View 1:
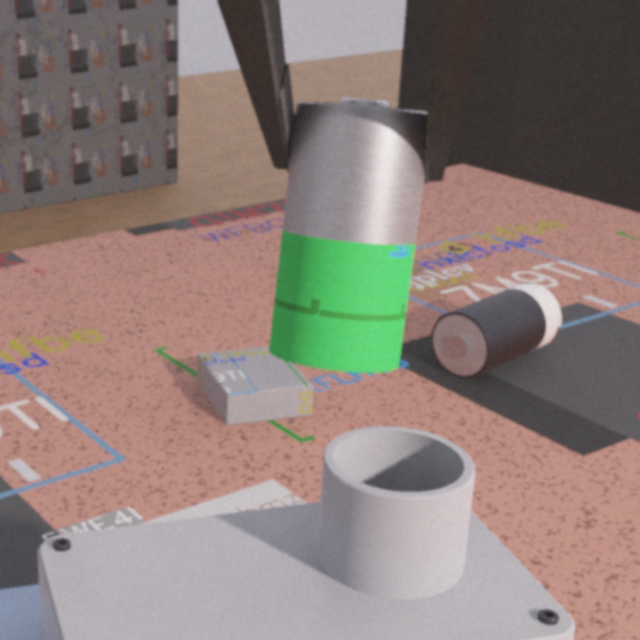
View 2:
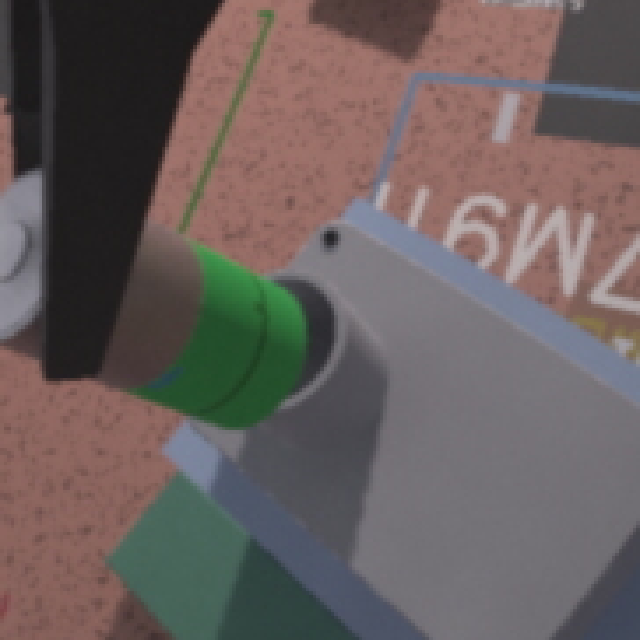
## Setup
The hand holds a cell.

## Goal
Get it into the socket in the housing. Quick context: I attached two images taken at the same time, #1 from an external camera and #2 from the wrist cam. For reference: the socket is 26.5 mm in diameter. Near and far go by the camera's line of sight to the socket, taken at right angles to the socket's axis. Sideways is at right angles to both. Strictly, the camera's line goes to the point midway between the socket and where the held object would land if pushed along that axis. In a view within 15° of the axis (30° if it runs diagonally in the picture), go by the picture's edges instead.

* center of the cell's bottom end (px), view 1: [332, 358]
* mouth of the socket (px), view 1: [398, 459]
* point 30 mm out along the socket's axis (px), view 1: [410, 325]
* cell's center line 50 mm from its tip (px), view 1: [364, 106]
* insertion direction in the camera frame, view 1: [0.01, 0.92, 0.39]
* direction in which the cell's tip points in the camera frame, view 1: [-0.09, 0.98, 0.20]
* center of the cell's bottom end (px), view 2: [247, 356]
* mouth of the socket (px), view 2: [273, 339]
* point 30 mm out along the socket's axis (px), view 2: [196, 271]
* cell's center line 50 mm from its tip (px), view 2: [12, 252]
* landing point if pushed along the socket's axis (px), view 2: [299, 399]
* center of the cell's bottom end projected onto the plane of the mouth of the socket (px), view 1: [326, 452]
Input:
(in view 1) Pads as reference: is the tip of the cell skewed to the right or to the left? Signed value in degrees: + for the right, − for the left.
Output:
-1
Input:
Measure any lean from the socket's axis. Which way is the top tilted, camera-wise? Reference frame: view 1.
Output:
Away from the camera.
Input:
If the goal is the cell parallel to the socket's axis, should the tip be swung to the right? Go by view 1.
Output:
yes
